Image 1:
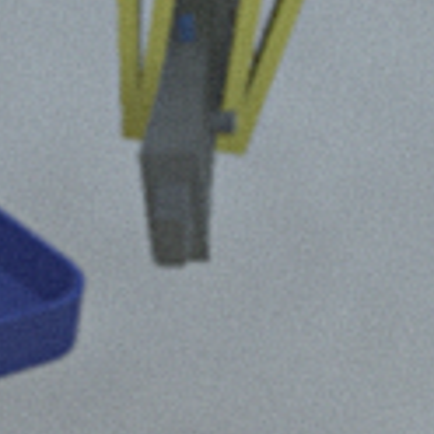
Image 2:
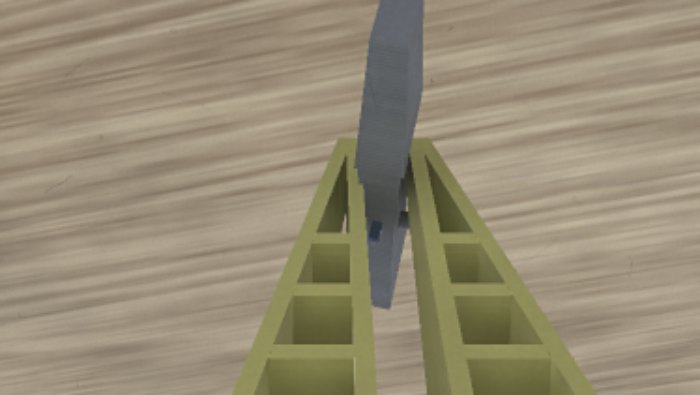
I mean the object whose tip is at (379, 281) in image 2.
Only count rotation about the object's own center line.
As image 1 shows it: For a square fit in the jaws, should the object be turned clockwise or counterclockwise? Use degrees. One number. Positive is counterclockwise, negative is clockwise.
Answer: -14
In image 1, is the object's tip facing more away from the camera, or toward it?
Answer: toward
